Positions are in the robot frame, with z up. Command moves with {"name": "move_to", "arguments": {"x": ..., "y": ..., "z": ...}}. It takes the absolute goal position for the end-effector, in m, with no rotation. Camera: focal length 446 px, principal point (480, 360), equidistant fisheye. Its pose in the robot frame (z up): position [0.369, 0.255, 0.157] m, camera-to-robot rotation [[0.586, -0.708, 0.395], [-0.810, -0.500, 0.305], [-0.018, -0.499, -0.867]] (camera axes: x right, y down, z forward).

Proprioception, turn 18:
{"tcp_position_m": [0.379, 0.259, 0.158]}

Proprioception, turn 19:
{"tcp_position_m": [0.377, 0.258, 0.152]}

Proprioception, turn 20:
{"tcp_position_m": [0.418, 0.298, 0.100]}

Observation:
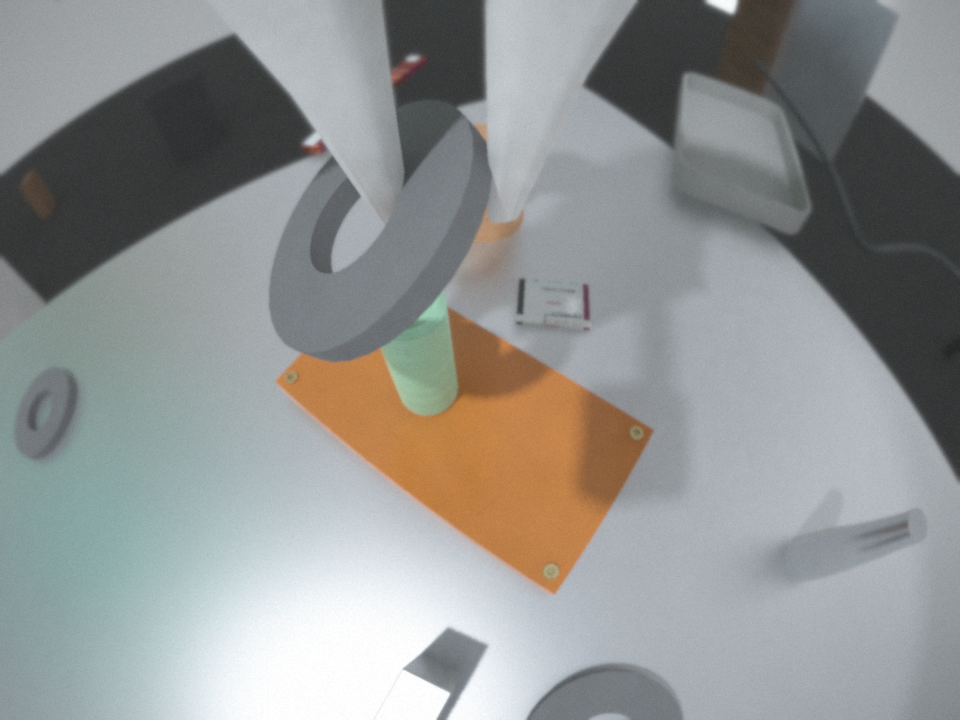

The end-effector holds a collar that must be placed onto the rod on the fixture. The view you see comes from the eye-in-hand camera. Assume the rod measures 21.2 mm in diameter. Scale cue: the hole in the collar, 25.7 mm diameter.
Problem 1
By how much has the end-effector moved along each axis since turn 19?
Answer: [0.041, 0.040, -0.052]
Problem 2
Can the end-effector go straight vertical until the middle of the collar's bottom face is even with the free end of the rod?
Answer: {"name": "move_to", "arguments": {"x": 0.418, "y": 0.298, "z": 0.068}}
